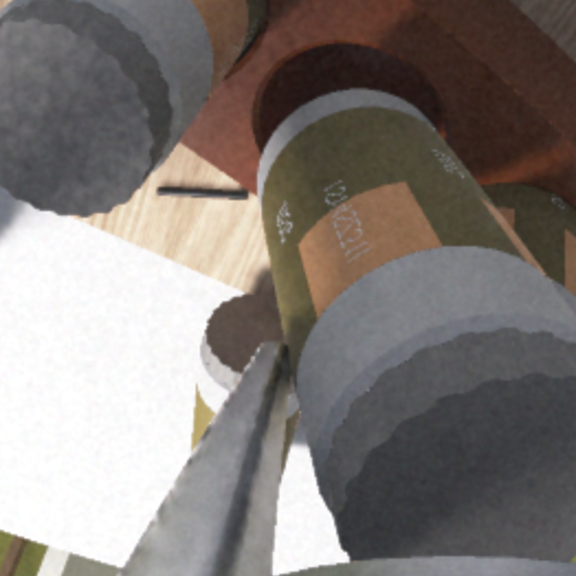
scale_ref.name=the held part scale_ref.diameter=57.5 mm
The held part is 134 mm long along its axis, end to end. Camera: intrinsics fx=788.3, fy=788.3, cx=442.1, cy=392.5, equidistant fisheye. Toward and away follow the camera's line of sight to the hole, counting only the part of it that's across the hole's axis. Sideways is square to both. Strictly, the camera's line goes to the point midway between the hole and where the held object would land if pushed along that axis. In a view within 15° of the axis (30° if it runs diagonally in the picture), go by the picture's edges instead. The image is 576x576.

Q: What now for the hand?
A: Tilt the held part's back end 17 degrees to the left and 17 degrees away from the viewer, pivoting on its leading end. Shift the held part 5.9 mm to the left and 2.7 mm toward the viewer. Then push it straight in.
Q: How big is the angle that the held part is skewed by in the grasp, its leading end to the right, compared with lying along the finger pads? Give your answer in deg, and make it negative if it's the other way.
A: -15
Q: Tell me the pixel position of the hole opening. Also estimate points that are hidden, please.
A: (348, 131)
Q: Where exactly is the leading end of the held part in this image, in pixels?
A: (351, 177)
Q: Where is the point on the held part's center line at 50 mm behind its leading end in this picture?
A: (387, 257)
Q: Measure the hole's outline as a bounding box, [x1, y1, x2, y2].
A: [257, 46, 443, 207]
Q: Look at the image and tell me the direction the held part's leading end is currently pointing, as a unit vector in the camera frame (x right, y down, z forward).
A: [-0.27, -0.62, 0.74]
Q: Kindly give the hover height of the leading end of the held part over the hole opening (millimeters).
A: 19.5 mm
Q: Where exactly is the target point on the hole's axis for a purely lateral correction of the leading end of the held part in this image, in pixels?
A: (335, 164)
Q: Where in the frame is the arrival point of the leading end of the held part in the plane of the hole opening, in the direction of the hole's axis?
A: (363, 144)
